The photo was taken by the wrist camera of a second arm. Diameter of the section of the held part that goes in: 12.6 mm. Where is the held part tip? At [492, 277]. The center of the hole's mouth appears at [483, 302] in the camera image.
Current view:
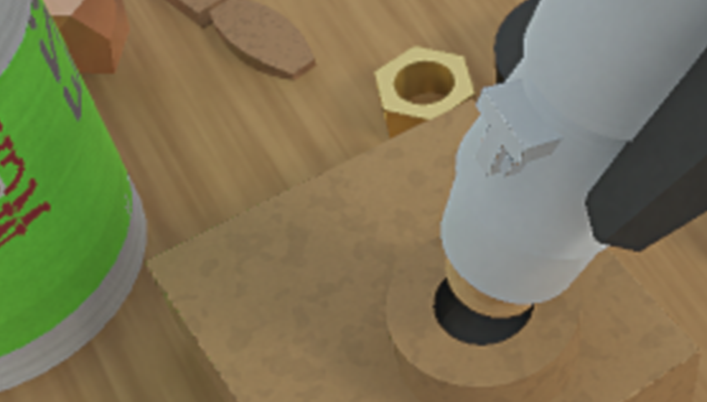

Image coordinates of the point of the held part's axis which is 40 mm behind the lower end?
[607, 70]
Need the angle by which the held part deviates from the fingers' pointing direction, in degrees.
12 deg
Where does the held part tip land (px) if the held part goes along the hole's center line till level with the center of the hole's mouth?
[494, 305]
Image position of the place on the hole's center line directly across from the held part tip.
[480, 274]
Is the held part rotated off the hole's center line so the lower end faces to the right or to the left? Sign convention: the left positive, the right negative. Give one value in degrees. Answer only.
20
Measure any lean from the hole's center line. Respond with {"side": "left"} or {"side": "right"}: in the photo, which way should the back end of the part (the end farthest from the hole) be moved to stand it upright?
{"side": "left"}
